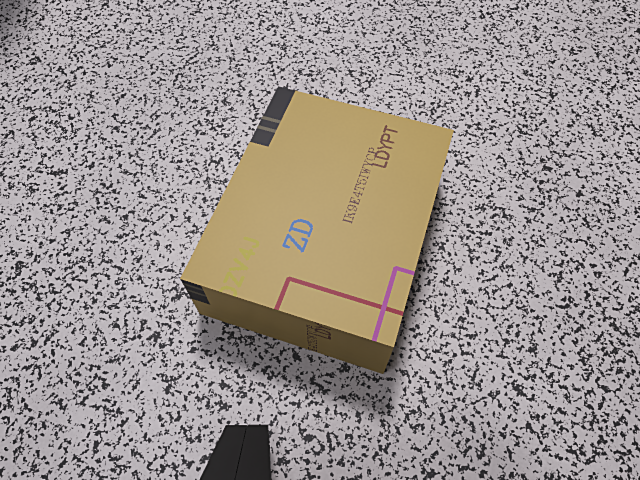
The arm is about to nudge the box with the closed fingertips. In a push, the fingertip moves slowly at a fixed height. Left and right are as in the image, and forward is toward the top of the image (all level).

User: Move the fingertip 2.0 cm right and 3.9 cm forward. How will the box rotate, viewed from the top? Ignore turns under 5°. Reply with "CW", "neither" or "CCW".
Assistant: CCW

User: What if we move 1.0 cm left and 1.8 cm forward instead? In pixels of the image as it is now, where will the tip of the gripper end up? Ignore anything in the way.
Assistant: [212, 363]
